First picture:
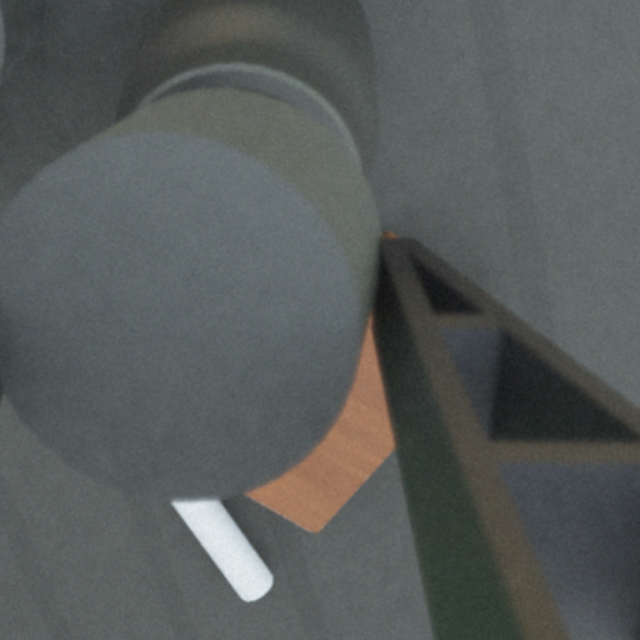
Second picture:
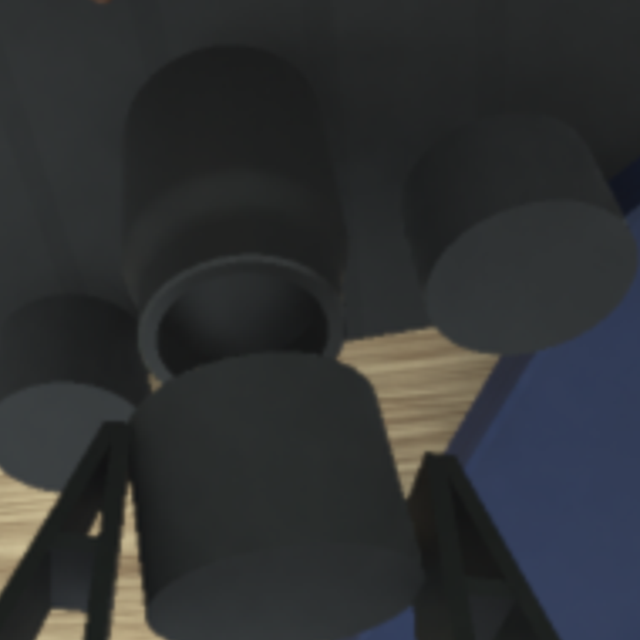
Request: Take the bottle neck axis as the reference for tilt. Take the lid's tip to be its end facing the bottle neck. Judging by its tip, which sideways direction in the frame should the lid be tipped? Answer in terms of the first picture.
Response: Left
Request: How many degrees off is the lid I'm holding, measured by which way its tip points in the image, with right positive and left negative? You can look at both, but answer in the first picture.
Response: 8°
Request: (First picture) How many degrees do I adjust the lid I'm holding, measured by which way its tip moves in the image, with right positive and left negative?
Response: -8°
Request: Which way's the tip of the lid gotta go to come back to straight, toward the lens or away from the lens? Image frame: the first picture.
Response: Toward
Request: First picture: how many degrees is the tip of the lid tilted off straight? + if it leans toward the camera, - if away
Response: -9°
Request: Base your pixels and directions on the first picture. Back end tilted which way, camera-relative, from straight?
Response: Toward the camera.
